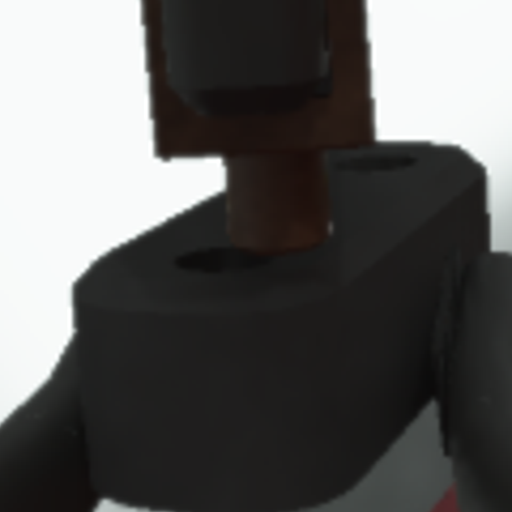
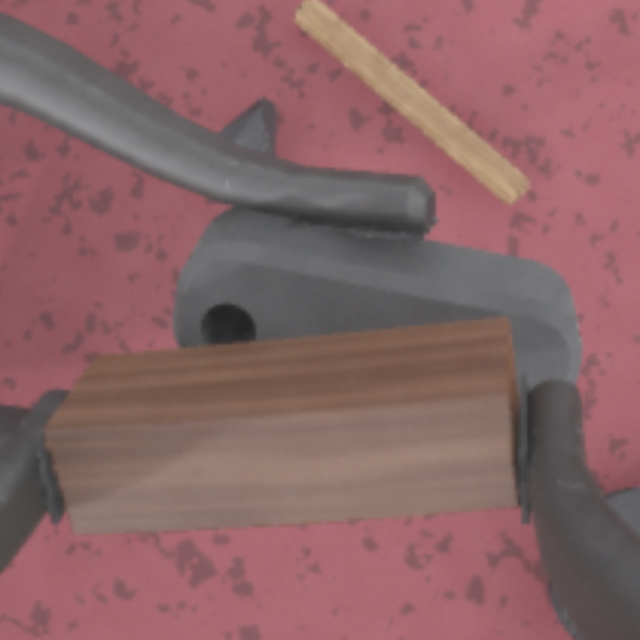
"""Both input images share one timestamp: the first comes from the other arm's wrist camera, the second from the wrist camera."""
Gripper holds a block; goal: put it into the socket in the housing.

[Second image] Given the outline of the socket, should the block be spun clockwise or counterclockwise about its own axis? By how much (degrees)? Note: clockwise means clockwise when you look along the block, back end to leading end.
19° clockwise
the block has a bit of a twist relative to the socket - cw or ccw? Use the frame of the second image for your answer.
ccw
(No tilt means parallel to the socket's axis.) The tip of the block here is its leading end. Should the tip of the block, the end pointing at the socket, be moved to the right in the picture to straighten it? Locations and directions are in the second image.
No
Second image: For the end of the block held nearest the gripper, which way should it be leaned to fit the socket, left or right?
right
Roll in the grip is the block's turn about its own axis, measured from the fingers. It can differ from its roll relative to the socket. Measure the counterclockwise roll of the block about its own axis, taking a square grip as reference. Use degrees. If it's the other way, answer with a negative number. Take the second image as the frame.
+4
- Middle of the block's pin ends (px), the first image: [288, 183]
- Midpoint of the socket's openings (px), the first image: [309, 205]
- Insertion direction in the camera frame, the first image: [0.05, 1.00, 0.06]
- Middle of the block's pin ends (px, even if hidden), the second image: [315, 360]
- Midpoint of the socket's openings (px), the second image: [356, 355]
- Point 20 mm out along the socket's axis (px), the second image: [341, 431]
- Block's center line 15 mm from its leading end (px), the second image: [296, 415]
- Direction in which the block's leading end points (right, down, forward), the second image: [0.05, -0.27, 0.96]
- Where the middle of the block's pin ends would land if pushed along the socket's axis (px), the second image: [318, 350]
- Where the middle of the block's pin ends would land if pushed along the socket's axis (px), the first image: [291, 220]
